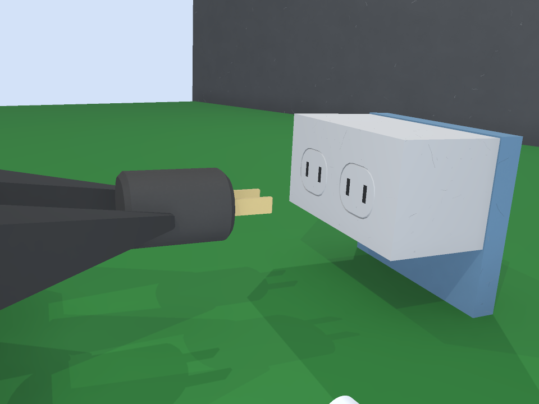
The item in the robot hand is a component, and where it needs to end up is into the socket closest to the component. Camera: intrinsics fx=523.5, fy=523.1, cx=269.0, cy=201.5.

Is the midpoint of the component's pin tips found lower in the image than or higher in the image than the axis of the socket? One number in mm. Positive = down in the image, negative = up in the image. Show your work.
Tip at (265,200), socket at (356,190)
Gap along the axis ≈ 38.6 mm
Pushed straight in, it lands at (350,195)
Its miss has a component of 4.2 px down in the image
Scale that way ≈ 2.4 px/mm
Offset = 4.2 / 2.4 = 1.8 mm
Answer: +1.8

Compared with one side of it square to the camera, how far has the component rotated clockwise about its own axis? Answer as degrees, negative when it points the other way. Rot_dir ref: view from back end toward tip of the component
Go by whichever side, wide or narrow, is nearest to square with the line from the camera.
+16

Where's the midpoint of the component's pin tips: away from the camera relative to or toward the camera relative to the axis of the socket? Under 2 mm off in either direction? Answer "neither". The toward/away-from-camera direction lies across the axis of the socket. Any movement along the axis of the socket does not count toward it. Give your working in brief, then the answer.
Tip at (265,200), socket at (356,190)
Gap along the axis ≈ 38.6 mm
Pushed straight in, it lands at (350,195)
Its miss has a component of 6.0 px away from the camera
Scale that way ≈ 1.29 px/mm
Offset = 6.0 / 1.29 = 4.7 mm
Answer: away

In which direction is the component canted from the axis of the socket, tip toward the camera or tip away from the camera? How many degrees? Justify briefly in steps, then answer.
If it were straight, the component would be seen about 68° from end-on
It's seen about 68° from end-on
Its back end leans 68 - 68 = 0°
Answer: 0°

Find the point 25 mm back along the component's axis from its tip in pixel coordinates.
(203,204)

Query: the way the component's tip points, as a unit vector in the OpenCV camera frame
[0.92, -0.06, 0.39]

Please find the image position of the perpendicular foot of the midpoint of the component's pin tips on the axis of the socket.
(270,195)

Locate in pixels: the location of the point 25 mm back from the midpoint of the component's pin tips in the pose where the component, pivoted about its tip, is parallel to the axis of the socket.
(203,204)

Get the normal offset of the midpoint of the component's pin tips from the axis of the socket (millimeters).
5.0

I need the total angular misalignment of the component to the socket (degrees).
0
